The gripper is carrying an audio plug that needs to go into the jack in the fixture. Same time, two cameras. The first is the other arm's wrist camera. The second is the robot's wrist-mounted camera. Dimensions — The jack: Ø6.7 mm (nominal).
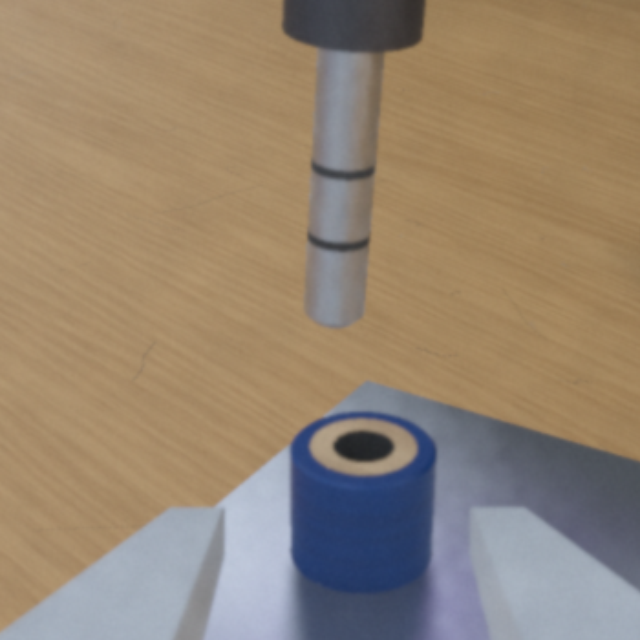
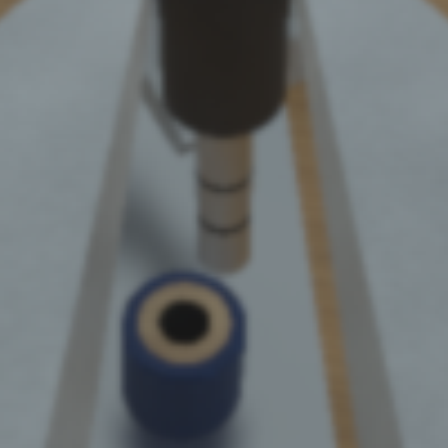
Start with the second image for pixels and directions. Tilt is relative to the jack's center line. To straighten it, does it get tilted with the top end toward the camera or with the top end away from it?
Top away
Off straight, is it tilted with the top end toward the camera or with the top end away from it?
Top toward
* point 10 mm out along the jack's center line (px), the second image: (186, 274)
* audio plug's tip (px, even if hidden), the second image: (223, 257)
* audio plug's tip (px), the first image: (333, 318)
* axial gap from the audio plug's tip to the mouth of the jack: 0.0139 m
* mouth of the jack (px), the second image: (184, 322)
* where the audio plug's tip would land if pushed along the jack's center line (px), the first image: (332, 433)
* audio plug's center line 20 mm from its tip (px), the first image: (345, 134)
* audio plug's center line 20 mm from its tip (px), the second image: (223, 149)
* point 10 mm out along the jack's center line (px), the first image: (365, 364)
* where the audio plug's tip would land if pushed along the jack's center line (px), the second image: (219, 325)
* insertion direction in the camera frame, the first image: [-0.01, 0.85, 0.52]
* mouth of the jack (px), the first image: (363, 446)
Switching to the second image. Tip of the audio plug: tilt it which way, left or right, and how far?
2° to the left
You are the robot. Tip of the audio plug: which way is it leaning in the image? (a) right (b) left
a
